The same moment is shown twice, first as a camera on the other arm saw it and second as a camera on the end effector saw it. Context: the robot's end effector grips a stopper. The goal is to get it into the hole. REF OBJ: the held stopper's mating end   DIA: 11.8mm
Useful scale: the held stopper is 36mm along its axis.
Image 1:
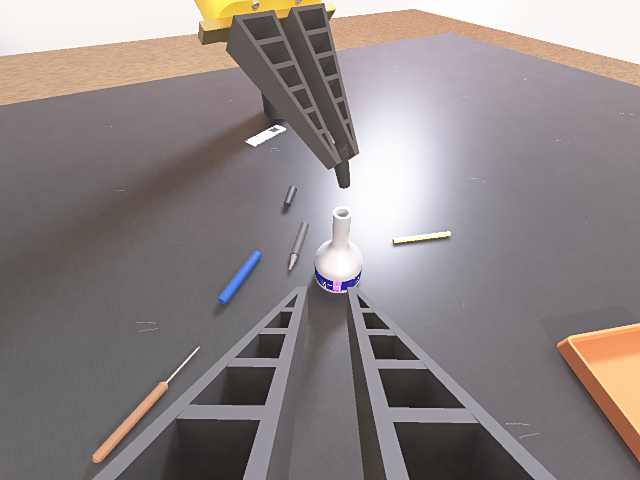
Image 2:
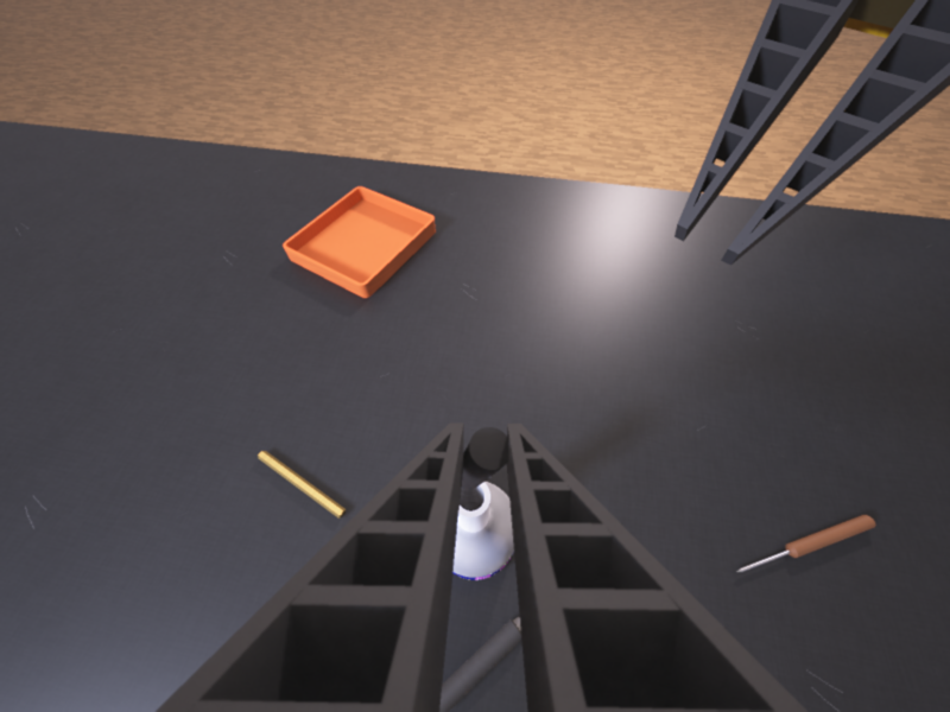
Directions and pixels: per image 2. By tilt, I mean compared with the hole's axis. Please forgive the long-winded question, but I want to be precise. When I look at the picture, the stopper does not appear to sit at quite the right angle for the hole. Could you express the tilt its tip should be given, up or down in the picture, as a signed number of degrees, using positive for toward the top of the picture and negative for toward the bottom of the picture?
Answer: -3°

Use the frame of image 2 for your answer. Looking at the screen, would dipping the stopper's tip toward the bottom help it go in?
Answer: Yes

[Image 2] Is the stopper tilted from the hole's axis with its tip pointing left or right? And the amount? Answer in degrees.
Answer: Left, 12°

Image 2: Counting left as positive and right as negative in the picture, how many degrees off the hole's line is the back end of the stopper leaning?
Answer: -12°
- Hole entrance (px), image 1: (342, 212)
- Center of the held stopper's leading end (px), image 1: (344, 184)
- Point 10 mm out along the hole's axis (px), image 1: (343, 204)
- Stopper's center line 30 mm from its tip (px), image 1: (339, 154)
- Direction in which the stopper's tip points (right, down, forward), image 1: [0.19, 0.59, 0.78]
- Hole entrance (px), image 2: (471, 496)
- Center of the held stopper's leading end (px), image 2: (468, 476)
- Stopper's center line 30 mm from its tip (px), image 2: (486, 454)
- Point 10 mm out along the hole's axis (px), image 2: (470, 490)
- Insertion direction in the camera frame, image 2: [0.01, 0.54, 0.84]
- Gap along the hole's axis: 31 mm
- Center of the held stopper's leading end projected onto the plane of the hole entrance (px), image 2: (471, 496)
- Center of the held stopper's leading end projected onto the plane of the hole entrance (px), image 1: (342, 212)
